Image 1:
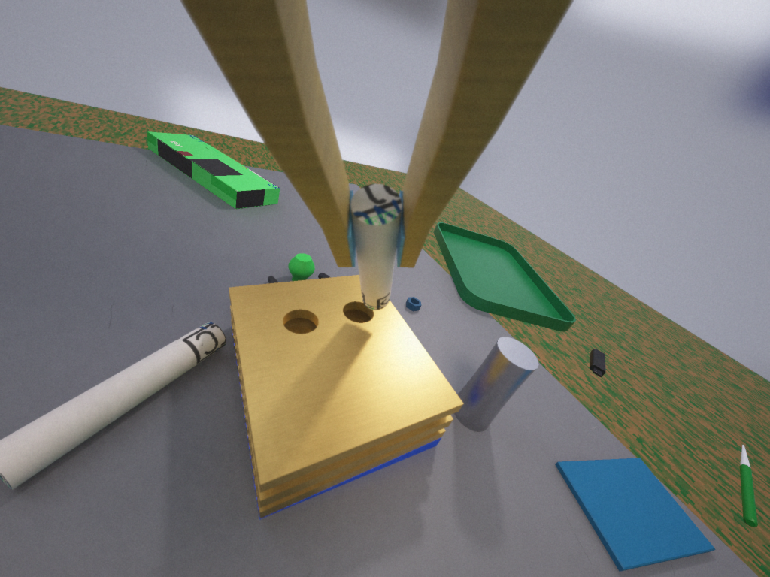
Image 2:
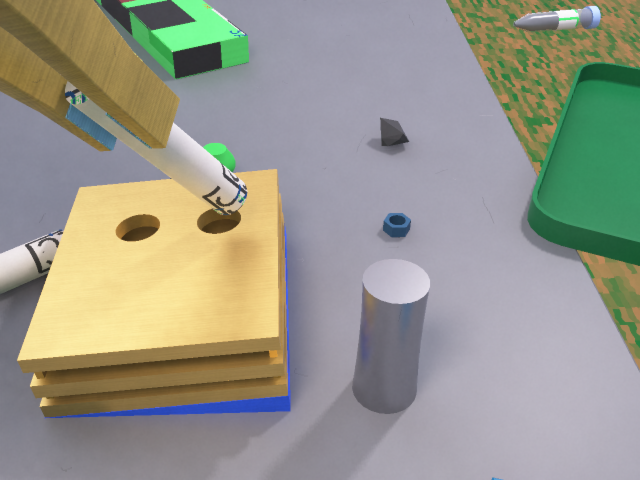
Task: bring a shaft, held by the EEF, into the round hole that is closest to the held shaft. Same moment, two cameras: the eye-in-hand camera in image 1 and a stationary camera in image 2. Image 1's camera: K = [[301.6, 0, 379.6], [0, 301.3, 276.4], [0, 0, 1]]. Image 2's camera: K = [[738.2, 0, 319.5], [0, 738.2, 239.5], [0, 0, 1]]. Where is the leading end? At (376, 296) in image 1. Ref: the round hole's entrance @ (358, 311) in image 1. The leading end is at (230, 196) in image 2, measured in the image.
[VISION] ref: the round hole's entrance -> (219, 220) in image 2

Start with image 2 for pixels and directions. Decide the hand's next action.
Tilt the shaft's rear end 26.7 deg to the right and 20.7 deg away from the viewer, pivoting on its leading end. Move the shaft 7 mm to the left and 5 mm away from the viewer. Then push it straight in.
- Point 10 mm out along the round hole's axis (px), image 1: (361, 299)
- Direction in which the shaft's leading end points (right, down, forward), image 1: [-0.01, 0.41, 0.91]
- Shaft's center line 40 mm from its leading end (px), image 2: (175, 153)
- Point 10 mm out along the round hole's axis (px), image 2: (215, 202)
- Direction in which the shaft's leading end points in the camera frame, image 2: [0.44, 0.38, 0.82]
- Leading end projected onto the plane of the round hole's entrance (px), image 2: (235, 223)
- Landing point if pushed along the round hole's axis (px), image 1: (371, 313)

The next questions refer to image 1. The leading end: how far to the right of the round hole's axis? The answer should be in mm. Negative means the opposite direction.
8

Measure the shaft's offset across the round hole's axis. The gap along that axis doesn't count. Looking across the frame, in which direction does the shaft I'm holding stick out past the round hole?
To the right.
